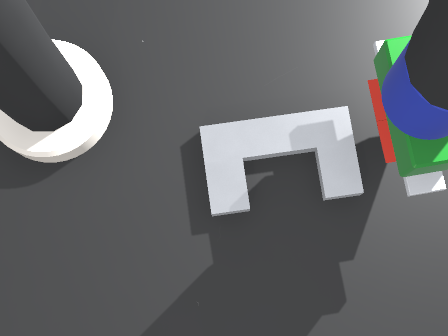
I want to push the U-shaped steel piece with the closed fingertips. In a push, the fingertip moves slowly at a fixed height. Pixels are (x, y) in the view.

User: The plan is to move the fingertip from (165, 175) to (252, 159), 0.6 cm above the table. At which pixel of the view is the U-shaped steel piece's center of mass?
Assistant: (279, 153)

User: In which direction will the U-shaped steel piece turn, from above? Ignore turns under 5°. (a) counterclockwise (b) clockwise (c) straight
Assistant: c
